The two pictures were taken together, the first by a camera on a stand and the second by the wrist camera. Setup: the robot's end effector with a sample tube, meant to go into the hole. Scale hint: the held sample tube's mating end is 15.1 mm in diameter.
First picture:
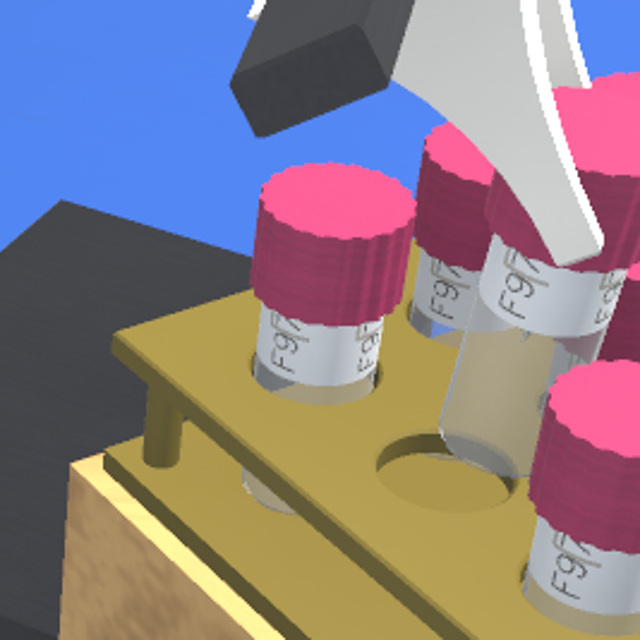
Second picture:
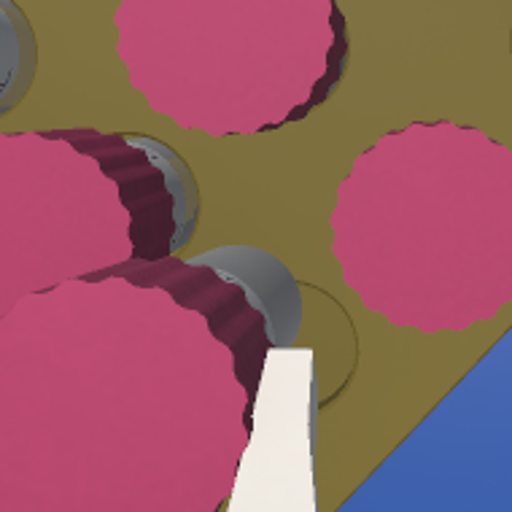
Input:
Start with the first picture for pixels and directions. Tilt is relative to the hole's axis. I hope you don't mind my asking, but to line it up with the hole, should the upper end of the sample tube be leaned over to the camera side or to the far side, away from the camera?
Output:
Far side
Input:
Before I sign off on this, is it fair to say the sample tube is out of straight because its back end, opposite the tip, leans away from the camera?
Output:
No
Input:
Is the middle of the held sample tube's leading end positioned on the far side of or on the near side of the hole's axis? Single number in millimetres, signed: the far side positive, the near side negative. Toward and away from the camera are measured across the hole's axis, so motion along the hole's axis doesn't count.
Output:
5.3
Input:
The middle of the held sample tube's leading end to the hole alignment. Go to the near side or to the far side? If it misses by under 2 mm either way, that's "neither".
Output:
Near side
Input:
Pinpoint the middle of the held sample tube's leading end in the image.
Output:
(499, 442)
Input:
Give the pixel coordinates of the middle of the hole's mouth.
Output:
(445, 469)
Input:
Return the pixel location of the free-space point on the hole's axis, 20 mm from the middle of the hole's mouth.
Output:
(472, 328)
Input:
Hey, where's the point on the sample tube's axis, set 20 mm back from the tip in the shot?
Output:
(542, 305)
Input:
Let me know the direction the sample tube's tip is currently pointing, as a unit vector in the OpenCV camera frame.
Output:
[-0.07, 0.75, 0.66]
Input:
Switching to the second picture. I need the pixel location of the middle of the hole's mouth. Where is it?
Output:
(286, 351)
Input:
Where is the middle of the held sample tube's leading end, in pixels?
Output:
(237, 309)
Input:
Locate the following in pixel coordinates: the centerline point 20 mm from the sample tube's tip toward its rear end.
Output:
(192, 346)
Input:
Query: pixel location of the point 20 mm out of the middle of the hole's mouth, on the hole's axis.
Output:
(249, 417)
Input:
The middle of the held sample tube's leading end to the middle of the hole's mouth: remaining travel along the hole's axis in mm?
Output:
1.6 mm
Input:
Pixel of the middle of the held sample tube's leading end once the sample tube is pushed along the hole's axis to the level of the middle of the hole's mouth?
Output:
(241, 305)
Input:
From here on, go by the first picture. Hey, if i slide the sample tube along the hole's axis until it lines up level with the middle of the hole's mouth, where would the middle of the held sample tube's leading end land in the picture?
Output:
(497, 453)
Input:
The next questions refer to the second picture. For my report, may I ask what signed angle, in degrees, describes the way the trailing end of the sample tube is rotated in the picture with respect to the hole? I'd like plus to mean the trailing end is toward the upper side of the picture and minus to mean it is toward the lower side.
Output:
+5°
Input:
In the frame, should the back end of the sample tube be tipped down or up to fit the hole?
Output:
down
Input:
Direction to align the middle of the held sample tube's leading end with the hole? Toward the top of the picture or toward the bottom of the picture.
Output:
Down
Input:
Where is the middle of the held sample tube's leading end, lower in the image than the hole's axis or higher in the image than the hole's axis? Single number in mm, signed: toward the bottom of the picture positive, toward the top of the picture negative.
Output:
-5.6
